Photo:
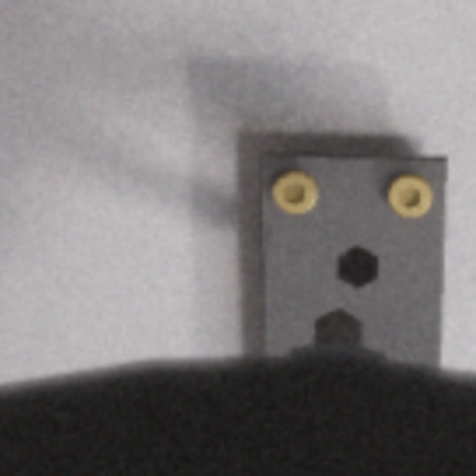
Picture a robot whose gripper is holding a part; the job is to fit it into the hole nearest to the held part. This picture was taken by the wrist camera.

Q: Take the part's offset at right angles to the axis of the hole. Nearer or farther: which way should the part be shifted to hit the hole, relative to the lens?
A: Nearer
